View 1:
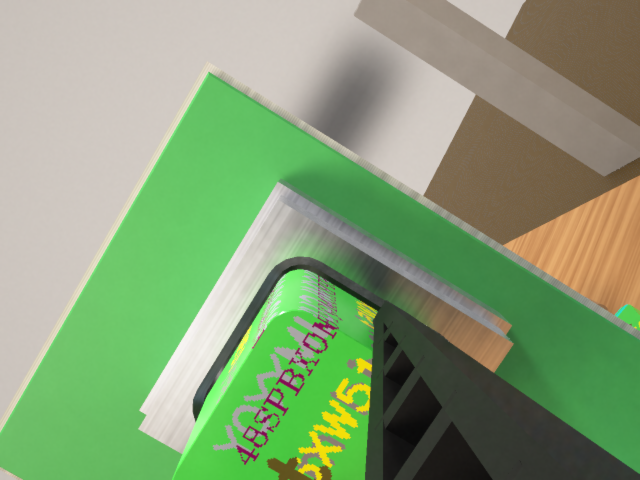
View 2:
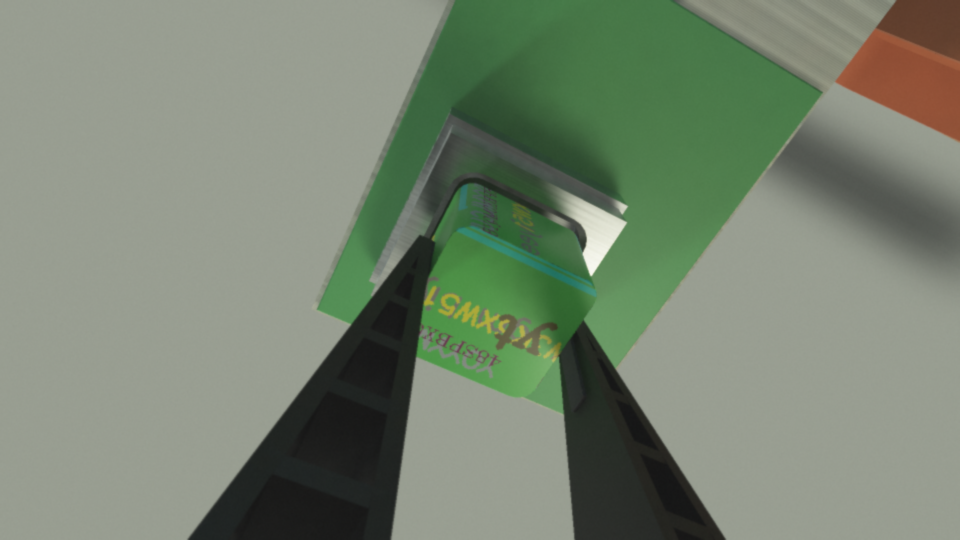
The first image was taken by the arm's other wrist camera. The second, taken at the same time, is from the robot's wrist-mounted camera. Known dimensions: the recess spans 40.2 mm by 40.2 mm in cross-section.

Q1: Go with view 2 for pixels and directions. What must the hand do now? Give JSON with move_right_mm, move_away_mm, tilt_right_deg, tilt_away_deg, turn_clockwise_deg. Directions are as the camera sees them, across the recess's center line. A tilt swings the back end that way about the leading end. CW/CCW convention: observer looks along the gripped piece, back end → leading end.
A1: {"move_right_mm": 0.2, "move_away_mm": -0.1, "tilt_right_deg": 0, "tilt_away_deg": 0, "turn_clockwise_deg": 0}
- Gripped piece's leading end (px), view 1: (323, 387)
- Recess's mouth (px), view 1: (324, 386)
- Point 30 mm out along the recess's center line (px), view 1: (325, 452)
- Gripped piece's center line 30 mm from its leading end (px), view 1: (325, 454)
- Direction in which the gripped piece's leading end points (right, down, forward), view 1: [0.00, -0.15, 0.99]
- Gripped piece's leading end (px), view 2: (493, 262)
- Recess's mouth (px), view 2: (494, 260)
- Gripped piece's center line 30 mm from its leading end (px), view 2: (495, 314)
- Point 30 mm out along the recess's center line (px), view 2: (495, 311)
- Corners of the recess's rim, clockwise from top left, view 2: (464, 172), (587, 233), (521, 337), (405, 285)
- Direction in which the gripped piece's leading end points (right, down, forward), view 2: [0.01, -0.43, 0.90]
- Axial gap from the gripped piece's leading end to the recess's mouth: 1.2 mm
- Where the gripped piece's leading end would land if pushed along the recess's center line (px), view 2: (493, 260)
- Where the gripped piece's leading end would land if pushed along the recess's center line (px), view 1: (323, 385)

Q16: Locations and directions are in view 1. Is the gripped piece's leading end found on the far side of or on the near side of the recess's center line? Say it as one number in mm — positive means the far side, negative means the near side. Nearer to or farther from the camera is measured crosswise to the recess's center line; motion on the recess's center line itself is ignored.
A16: -0.2
